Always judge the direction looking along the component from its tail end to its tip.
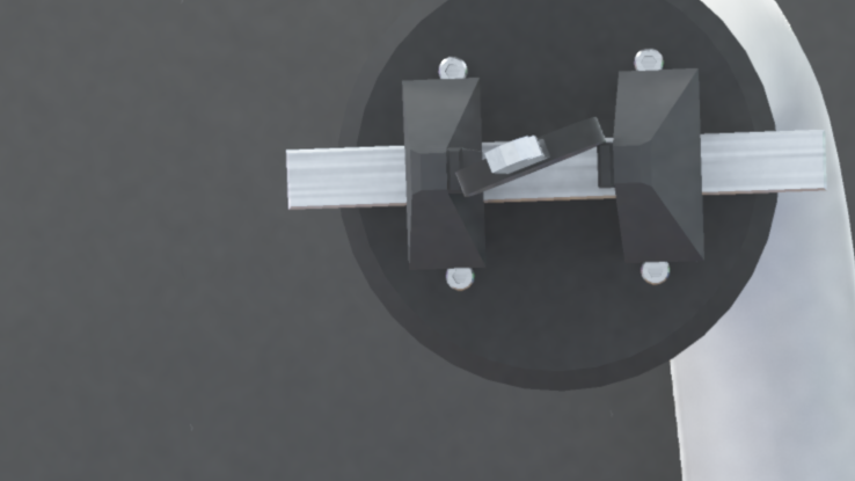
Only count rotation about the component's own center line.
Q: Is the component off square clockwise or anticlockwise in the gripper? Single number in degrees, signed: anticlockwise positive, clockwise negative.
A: -19.5

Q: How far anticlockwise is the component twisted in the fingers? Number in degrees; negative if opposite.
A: -19.5
